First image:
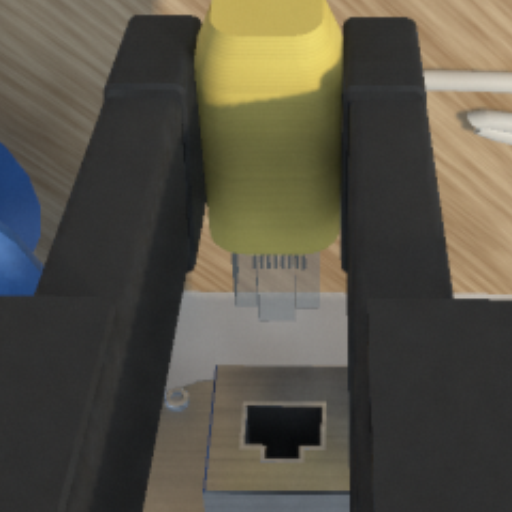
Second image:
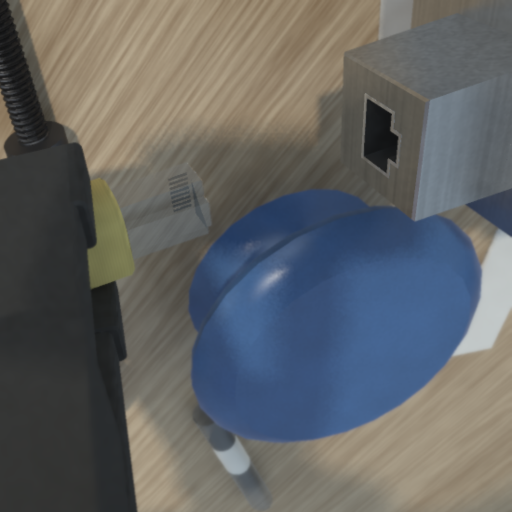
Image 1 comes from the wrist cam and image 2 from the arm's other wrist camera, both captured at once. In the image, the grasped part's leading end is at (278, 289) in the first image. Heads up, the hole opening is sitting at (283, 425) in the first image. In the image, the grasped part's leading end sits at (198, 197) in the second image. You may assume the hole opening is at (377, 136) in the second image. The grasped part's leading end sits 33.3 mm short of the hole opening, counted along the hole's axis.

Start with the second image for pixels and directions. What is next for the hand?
It's lined up and straight, so slide it straight in.
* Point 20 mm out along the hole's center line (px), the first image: (281, 348)
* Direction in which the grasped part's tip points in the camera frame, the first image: [-0.01, 0.78, 0.62]
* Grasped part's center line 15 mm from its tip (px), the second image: (118, 225)
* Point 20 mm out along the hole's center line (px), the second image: (269, 172)
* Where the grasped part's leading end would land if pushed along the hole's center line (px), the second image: (377, 136)
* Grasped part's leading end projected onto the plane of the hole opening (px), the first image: (282, 425)
